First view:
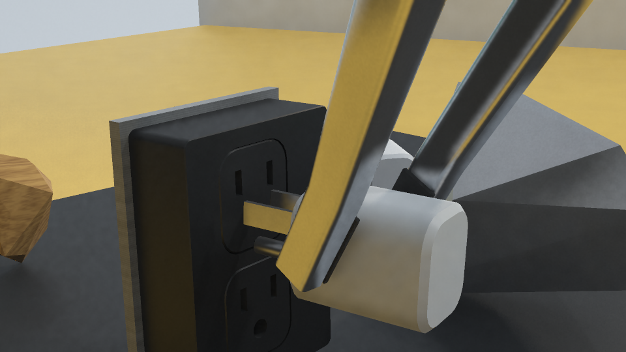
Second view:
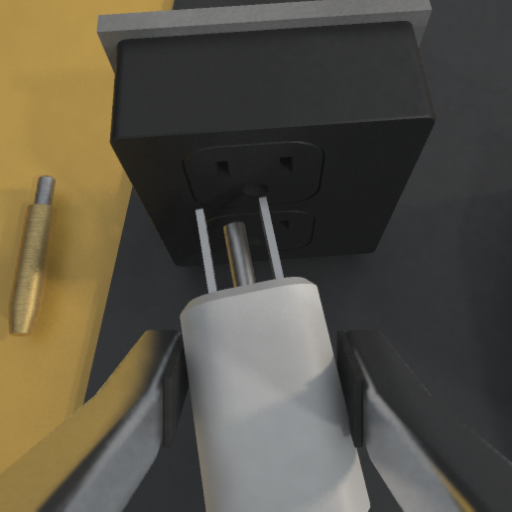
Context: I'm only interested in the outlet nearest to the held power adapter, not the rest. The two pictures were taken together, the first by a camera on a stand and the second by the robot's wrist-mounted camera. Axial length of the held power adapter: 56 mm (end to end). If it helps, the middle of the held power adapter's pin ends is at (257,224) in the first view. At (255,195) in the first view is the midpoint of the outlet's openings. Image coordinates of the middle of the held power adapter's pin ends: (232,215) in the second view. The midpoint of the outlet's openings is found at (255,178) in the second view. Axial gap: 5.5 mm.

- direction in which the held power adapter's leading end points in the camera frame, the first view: [-0.85, -0.17, 0.49]
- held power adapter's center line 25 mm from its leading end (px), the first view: (336,242)
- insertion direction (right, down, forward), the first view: [-0.78, -0.15, 0.61]
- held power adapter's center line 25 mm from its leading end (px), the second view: (255,337)
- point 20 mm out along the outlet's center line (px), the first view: (310,208)
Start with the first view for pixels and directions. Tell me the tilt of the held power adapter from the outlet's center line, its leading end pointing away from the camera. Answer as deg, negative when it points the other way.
-8
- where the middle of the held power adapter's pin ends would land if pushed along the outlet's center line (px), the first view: (242,220)
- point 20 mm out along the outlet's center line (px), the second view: (261,273)
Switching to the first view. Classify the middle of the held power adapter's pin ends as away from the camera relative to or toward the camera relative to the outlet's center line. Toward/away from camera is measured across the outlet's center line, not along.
toward
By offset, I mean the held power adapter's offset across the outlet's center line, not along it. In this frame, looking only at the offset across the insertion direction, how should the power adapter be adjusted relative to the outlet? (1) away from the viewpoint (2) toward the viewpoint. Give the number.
1
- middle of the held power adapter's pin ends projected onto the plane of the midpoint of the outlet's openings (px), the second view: (231,191)
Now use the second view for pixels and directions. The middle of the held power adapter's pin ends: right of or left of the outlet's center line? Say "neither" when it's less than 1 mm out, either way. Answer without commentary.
left
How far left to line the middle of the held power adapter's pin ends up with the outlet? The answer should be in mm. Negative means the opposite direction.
-5.2
